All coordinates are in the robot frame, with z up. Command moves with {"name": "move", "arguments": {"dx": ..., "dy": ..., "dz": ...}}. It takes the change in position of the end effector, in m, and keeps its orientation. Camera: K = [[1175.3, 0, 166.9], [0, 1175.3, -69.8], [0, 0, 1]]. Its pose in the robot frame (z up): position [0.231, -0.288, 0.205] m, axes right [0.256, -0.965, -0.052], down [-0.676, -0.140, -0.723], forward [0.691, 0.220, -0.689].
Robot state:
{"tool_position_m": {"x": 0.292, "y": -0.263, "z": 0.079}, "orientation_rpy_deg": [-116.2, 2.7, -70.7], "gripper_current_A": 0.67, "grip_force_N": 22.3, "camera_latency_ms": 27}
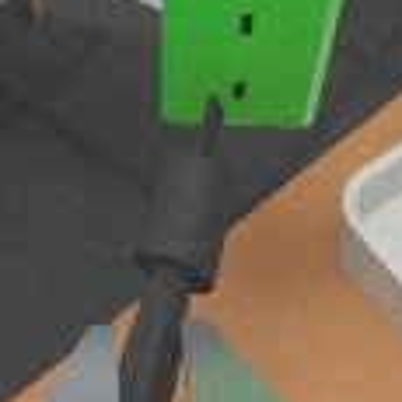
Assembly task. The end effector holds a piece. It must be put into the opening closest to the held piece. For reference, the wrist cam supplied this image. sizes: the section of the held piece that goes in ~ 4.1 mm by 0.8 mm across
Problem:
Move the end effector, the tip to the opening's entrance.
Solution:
{"name": "move", "arguments": {"dx": 0.001, "dy": -0.003, "dz": 0.002}}
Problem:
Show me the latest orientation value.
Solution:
[-116.2, 2.7, -70.7]
